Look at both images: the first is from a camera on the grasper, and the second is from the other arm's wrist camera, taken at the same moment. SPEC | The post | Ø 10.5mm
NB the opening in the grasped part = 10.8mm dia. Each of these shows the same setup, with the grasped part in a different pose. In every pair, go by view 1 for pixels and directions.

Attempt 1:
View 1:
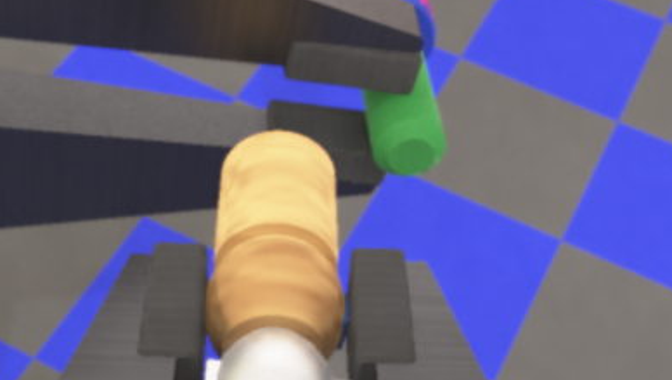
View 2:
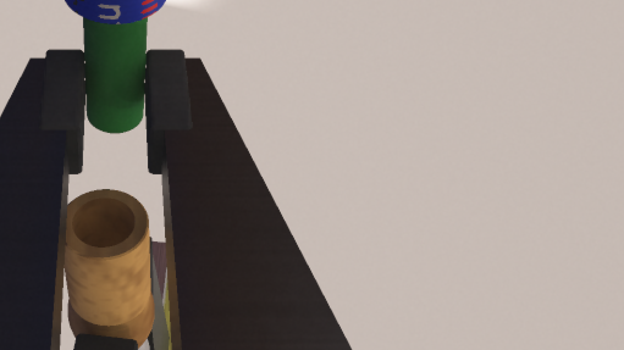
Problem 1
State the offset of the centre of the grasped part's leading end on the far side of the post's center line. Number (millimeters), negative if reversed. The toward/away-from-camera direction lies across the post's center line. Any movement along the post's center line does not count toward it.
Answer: -5
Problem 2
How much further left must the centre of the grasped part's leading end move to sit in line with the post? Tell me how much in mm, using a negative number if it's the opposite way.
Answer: -19
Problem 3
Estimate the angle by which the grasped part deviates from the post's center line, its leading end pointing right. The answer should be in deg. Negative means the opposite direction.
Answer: +4
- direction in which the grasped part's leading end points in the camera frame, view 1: [0.02, -0.70, 0.71]
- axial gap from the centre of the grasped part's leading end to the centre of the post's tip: 5 mm

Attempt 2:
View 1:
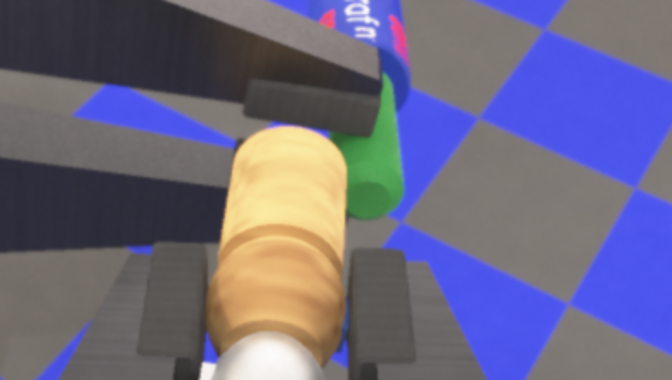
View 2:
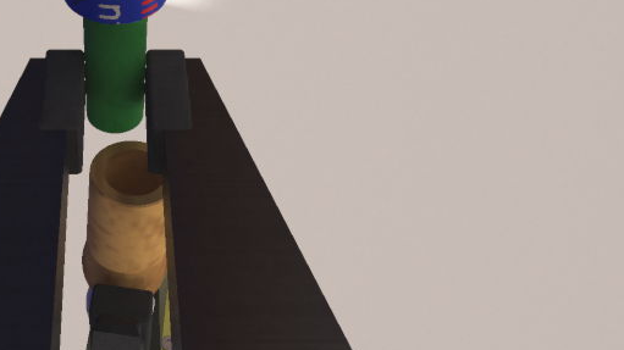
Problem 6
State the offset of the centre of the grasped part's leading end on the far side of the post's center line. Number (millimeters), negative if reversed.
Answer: -6
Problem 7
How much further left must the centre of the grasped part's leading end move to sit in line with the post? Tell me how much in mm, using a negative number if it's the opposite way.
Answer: -11
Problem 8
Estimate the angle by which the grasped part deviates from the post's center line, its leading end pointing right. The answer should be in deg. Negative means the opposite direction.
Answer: +3
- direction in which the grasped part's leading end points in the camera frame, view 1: [0.08, -0.73, 0.68]
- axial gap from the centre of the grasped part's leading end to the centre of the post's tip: 1 mm

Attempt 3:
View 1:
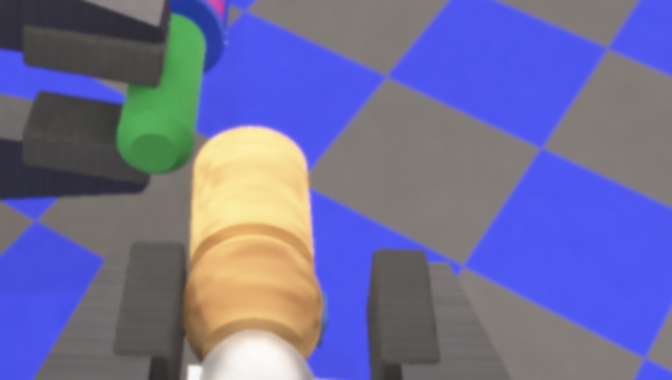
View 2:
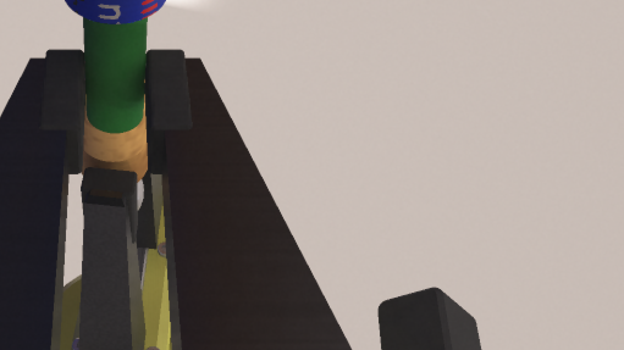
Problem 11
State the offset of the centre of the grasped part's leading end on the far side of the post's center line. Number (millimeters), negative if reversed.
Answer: +1
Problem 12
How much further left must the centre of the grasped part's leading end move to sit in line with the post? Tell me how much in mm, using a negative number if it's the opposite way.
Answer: +13
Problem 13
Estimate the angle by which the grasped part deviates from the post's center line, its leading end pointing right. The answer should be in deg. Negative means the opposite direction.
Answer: -3
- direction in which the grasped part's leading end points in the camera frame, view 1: [-0.02, -0.72, 0.69]
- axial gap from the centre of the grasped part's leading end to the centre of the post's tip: 0 mm

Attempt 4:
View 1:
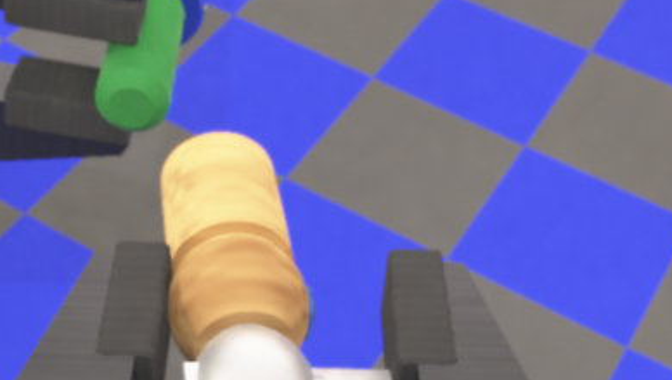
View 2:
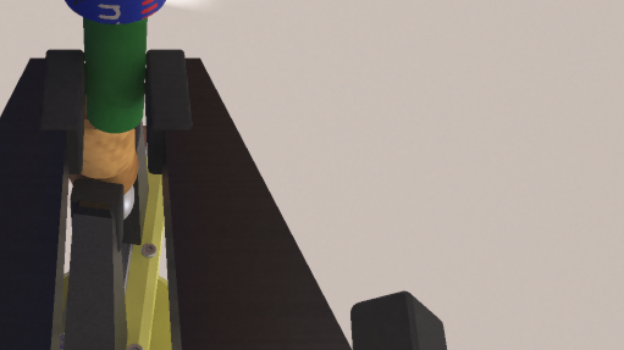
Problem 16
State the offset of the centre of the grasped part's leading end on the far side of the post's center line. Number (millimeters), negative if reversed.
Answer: +4
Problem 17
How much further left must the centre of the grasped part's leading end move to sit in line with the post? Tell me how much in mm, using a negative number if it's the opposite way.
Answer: +13
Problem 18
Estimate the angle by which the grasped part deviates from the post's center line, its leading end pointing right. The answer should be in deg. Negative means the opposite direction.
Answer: -8
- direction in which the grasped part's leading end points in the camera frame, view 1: [-0.13, -0.68, 0.72]
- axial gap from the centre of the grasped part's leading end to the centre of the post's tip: 8 mm

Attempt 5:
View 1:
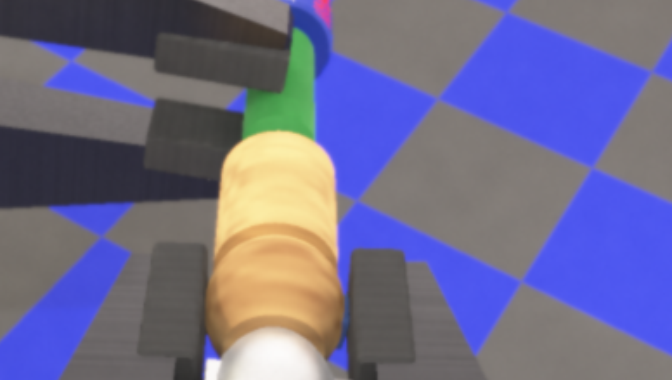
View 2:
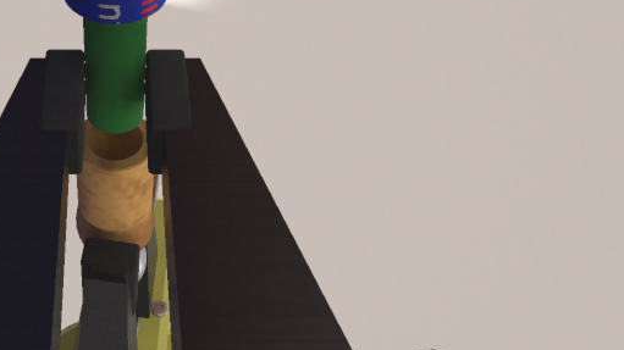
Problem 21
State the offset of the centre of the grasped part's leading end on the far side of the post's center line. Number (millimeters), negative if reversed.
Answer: 0
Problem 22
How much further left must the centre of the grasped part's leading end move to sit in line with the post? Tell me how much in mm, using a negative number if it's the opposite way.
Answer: 0
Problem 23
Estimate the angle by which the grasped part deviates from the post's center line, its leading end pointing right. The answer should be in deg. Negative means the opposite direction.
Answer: 0
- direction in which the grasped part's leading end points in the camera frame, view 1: [0.02, -0.70, 0.72]
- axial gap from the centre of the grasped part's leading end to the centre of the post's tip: 5 mm
